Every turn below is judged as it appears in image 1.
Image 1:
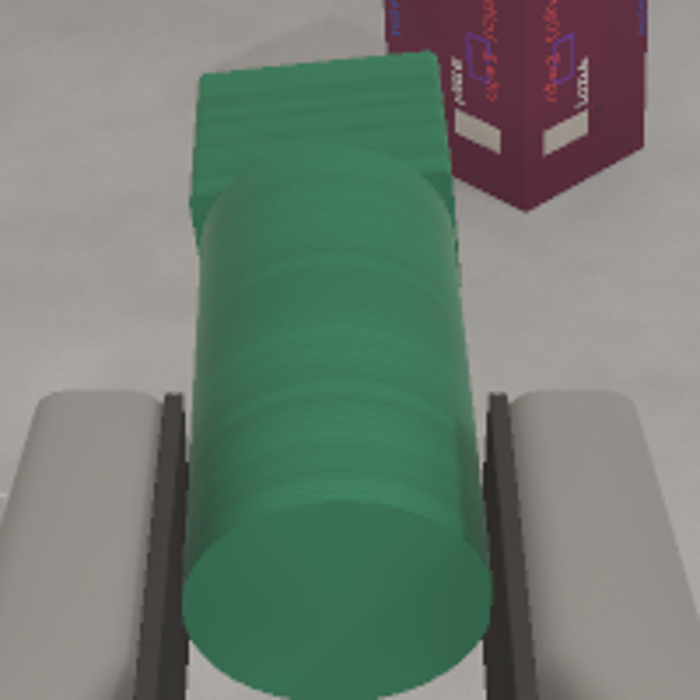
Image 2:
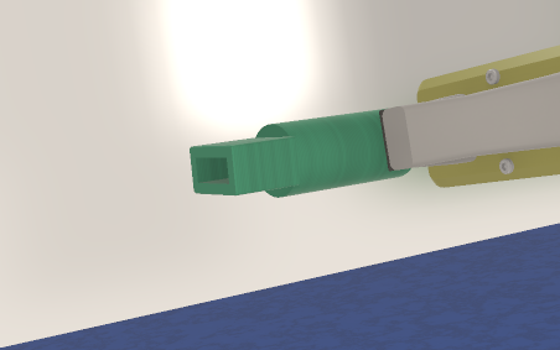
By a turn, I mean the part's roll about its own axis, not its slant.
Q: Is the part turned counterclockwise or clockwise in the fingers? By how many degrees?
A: 6.0 degrees counterclockwise
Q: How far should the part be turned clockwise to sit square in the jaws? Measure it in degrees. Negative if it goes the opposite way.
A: 6.0
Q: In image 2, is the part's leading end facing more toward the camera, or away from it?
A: toward
